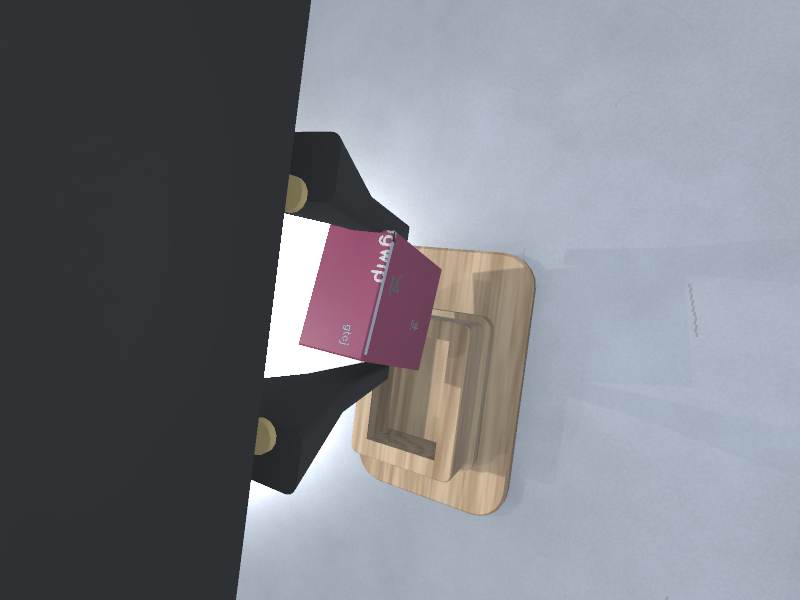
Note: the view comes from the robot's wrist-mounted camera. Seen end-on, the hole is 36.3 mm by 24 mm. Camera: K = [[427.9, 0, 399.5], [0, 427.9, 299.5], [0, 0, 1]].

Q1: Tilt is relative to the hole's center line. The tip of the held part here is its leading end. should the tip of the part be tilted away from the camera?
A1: no
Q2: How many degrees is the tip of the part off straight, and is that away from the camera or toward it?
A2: 5°, away from the camera
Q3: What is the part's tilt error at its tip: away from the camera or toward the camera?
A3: The tip is off by 5° away from the camera.
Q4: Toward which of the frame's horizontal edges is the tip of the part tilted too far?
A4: Toward the bottom edge
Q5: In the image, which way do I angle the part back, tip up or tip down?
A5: Tip up
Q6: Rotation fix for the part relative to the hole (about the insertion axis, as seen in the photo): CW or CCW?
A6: CCW
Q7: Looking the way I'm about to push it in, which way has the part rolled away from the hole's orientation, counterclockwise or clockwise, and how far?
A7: Clockwise, 2°.
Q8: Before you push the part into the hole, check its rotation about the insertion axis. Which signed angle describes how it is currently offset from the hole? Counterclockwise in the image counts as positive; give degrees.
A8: -2°
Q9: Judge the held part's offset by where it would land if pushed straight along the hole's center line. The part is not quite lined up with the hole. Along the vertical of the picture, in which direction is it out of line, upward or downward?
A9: Upward
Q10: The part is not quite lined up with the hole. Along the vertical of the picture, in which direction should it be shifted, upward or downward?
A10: Downward
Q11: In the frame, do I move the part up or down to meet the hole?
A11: down
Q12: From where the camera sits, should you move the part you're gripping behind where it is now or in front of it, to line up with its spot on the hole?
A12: Behind
